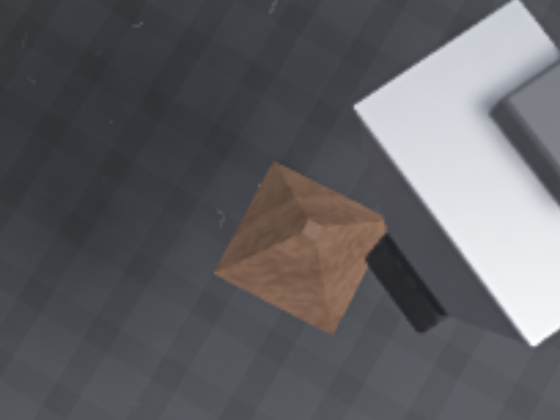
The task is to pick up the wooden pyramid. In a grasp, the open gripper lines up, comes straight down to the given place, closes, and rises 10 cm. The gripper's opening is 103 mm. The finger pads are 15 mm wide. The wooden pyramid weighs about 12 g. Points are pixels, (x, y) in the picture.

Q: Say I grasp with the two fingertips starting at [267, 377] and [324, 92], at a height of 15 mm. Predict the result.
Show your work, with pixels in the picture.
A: Way in: clear.
The fingers overlap it by 9 mm from their tips.
They meet a corner or a slope.
That's too steep for friction to hold.
Answer: It slips out of the fingers as they lift.
